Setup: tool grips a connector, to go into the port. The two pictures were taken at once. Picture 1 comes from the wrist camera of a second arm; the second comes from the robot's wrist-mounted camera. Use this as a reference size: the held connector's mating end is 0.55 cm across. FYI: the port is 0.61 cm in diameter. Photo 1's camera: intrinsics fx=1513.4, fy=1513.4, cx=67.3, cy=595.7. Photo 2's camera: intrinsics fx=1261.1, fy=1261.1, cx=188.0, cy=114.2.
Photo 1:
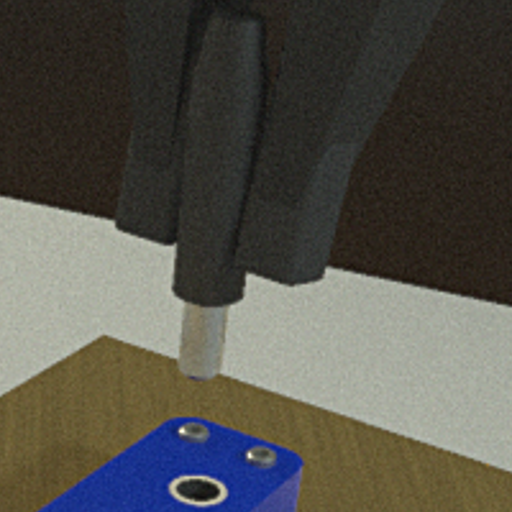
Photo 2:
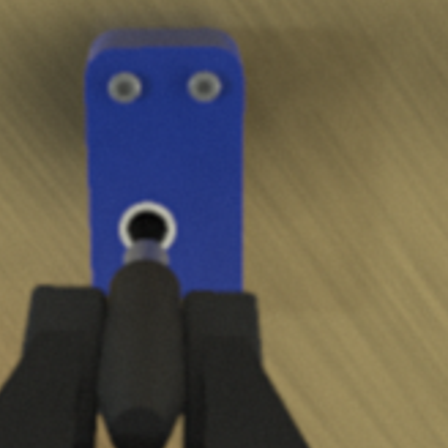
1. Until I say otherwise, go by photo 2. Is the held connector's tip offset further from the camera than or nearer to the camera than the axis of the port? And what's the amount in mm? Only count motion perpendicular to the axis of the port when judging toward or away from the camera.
3 mm nearer
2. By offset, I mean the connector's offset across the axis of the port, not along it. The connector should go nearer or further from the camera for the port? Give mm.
Further, 3 mm.
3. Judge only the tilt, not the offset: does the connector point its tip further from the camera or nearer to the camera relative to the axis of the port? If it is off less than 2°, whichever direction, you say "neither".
neither
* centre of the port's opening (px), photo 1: (198, 490)
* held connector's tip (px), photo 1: (198, 373)
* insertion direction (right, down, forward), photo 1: [-0.05, 0.82, 0.57]
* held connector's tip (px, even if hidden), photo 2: (146, 257)
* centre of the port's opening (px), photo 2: (147, 229)
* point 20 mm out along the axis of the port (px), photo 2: (145, 286)
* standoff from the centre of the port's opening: 18 mm
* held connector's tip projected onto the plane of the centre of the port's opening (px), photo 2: (148, 207)
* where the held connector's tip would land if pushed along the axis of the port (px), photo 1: (185, 499)
